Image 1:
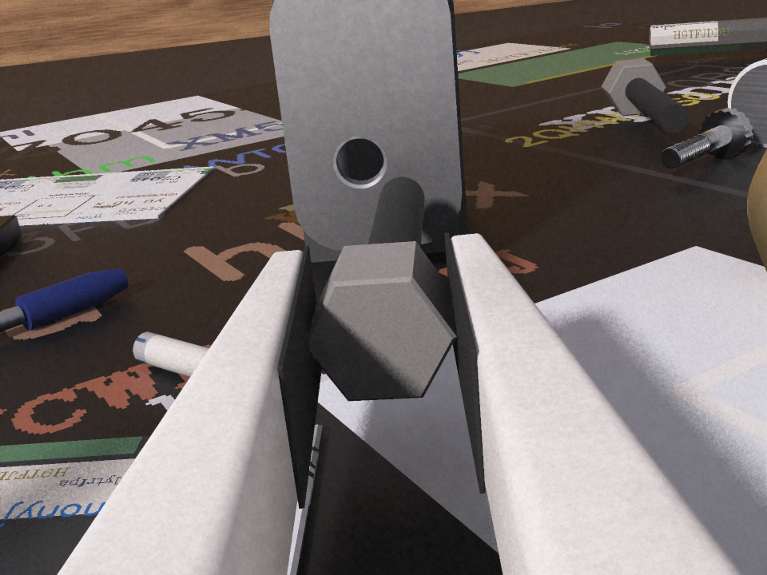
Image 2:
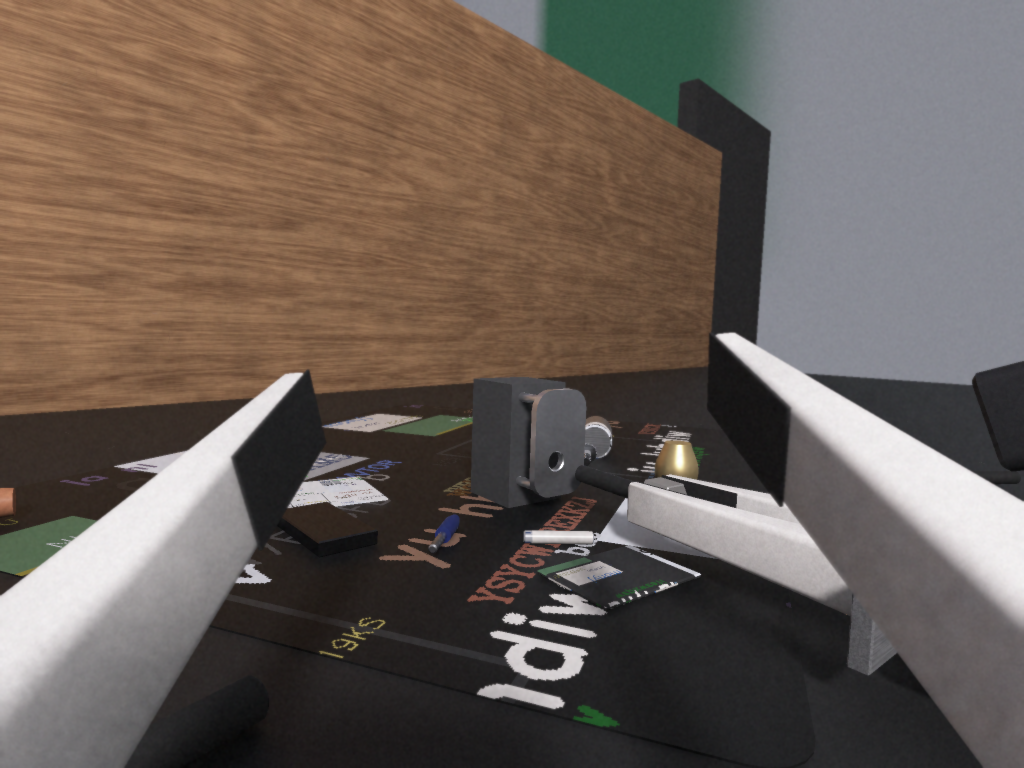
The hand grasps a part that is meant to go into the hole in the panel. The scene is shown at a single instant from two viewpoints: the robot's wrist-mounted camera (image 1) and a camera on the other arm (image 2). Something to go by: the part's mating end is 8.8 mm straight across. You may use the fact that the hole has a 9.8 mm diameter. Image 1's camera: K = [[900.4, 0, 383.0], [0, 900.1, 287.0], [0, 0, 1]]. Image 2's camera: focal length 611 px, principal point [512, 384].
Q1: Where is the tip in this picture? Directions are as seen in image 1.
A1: [402, 198]
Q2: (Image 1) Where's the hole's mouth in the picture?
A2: [359, 162]
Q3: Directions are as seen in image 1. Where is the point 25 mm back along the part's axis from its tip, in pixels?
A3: [395, 242]
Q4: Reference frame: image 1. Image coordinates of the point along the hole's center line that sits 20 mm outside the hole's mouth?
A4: [354, 189]
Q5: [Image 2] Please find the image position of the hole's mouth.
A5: [556, 461]
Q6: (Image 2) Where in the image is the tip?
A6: [581, 473]
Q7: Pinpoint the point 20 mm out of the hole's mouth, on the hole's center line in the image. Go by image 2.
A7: [582, 468]
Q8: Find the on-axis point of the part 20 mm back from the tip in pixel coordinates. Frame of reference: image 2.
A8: [607, 482]
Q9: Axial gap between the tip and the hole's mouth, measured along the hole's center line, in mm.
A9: 10.9 mm
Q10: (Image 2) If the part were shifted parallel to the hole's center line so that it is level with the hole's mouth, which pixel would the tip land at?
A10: [567, 469]
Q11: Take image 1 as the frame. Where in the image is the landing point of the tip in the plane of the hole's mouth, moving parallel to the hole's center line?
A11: [402, 183]
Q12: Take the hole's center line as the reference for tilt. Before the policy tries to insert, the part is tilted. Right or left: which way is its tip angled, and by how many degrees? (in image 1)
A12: Right, 2 degrees
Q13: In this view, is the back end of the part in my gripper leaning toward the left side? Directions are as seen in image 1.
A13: Yes
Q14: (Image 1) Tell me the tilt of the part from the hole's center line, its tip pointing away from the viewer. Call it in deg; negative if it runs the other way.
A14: -1
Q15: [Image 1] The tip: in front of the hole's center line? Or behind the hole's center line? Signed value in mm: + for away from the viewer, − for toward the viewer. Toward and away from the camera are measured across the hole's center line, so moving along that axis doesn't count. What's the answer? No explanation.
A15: +3.5
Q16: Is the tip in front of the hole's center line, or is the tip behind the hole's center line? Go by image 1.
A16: behind
